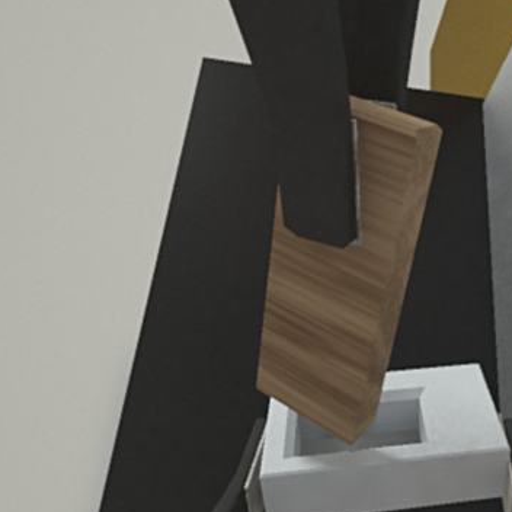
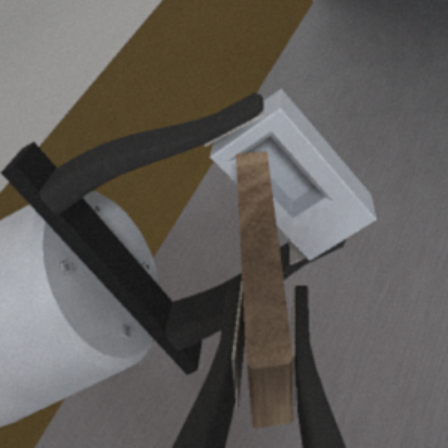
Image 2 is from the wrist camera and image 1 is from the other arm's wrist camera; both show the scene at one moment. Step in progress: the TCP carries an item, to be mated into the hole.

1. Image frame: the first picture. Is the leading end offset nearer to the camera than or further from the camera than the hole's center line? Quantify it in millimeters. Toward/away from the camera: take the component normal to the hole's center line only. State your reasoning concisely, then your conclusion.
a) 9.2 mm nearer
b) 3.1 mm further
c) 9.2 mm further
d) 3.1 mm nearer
The first picture: leading end at (314, 407), hole at (360, 419)
The second picture: leading end at (253, 182), hole at (281, 181)
Let g be the gap along the axis, d the offset away from the first picture's camera, and s the offset to the right in the first picture
s ≈ -10.1 mm
In the first picture it looks 3.7 mm out along the axis: 0.7 g + 0.71 d + 0.04 s = 3.7
In the second picture it looks 0.4 mm out along the axis: 0.55 g - 0.56 d + 0.62 s = 0.4
Solving: g = 9.0 mm, d = -3.1 mm
Answer: d

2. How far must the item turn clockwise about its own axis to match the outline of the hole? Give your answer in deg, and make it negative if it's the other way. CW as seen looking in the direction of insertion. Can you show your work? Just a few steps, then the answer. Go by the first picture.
Across its leading end, its midline runs from (273, 382) to (359, 433)
Matched to the hole, that would run from (259, 404) to (368, 409)
So it's rolled about 37° clockwise
Answer: -37
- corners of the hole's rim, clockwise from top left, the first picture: (296, 404), (419, 392), (428, 436), (292, 451)
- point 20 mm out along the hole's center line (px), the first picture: (356, 353)
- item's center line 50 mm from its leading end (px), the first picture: (349, 204)
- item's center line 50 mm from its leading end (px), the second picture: (265, 321)
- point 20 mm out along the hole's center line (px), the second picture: (280, 218)
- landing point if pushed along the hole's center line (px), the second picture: (255, 167)
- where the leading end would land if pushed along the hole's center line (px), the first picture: (317, 435)

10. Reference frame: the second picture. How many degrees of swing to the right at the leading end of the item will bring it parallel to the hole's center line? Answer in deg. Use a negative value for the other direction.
8

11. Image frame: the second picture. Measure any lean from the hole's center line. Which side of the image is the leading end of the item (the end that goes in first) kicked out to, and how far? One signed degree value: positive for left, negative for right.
8°
